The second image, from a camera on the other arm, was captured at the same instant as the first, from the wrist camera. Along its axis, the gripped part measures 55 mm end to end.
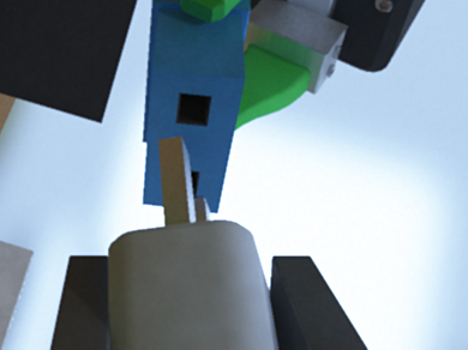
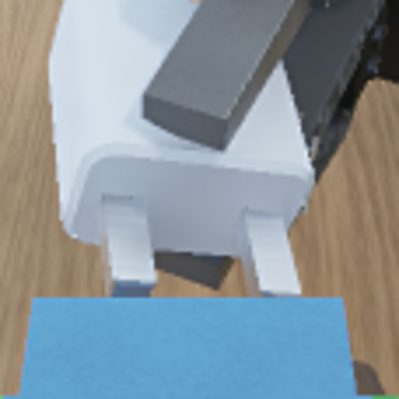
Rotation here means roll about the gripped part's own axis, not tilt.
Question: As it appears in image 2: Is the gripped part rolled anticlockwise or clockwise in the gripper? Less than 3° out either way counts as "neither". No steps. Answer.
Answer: Clockwise
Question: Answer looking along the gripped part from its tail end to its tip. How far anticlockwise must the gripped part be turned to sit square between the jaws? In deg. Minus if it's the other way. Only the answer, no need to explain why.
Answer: -16
